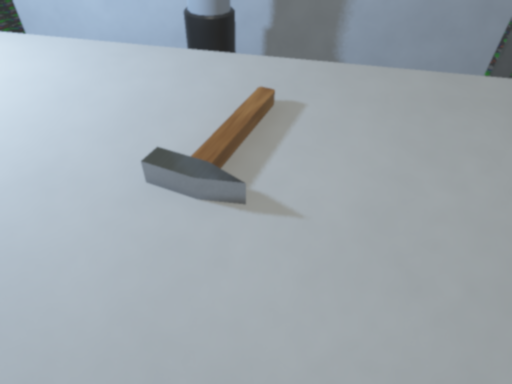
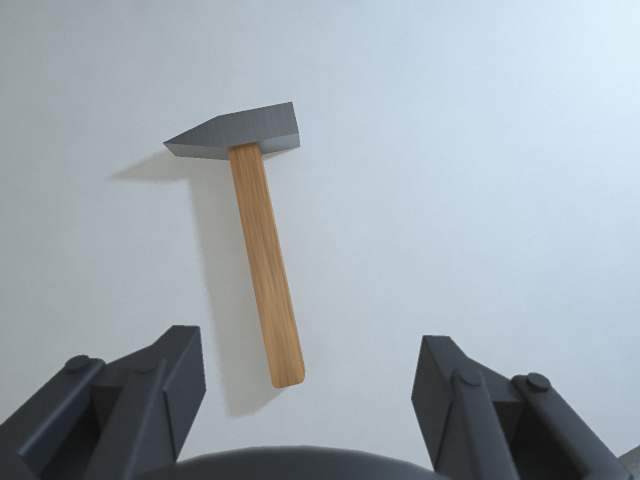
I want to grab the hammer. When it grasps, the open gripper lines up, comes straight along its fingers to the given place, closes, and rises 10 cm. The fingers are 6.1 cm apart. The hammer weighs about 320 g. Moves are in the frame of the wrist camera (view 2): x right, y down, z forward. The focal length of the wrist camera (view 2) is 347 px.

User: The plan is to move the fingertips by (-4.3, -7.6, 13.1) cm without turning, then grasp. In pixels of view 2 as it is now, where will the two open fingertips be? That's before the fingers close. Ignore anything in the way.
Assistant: (205, 176) and (297, 180)

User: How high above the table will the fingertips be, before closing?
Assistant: 1.7 cm

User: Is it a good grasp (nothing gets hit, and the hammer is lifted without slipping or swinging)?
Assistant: No

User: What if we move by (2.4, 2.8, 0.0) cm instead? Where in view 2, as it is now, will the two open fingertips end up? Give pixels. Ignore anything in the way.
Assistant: (286, 457) and (499, 464)
